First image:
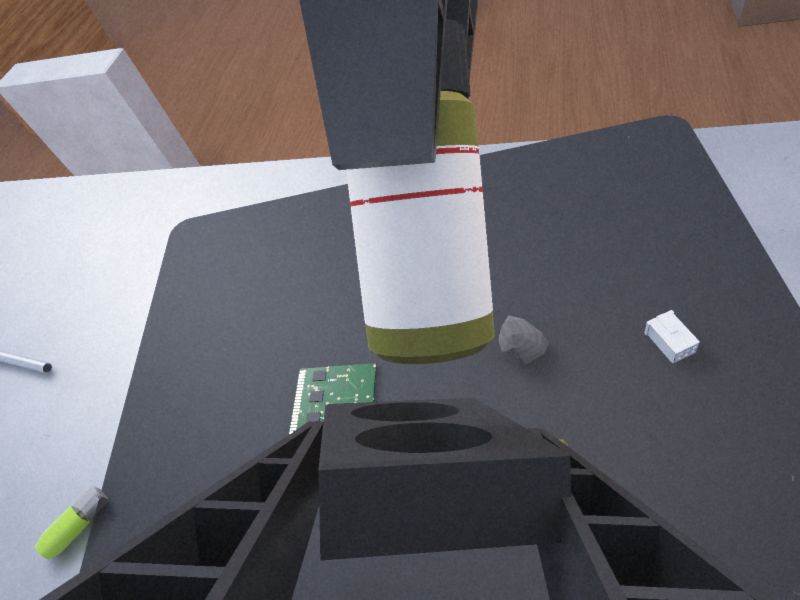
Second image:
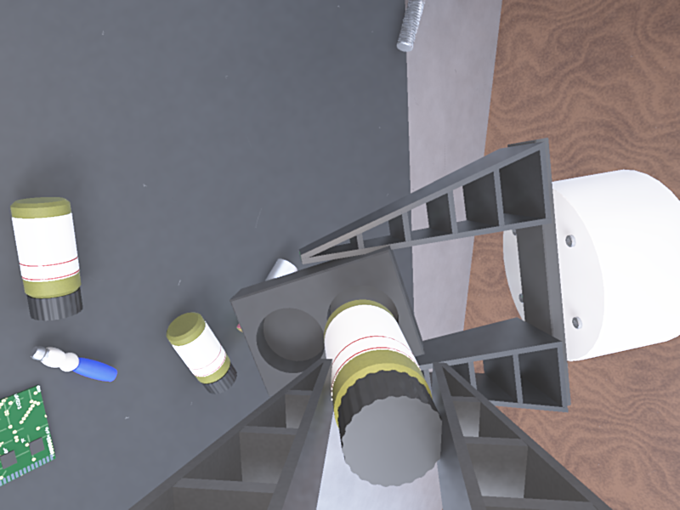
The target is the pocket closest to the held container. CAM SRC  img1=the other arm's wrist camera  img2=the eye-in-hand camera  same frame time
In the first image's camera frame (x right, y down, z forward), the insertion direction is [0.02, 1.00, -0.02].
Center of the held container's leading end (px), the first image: [432, 348]
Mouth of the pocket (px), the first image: [423, 435]
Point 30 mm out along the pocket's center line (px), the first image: [419, 291]
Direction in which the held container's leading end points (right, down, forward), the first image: [0.11, 0.98, 0.15]
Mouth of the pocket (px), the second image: [362, 319]
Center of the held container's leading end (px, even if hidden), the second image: [360, 331]
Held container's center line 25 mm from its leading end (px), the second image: [370, 366]
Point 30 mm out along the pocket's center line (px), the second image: [357, 352]
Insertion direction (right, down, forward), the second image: [0.10, -0.23, 0.97]
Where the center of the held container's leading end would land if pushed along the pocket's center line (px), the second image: [362, 314]
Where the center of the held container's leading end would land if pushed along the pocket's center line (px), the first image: [434, 436]
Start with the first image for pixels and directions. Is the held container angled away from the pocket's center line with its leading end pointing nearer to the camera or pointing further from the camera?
Further
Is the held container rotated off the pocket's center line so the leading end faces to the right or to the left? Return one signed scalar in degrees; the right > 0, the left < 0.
4
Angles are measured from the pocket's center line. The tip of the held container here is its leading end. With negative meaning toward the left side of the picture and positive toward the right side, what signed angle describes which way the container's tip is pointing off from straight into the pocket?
+4°
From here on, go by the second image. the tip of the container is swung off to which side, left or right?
left
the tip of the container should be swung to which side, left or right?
right
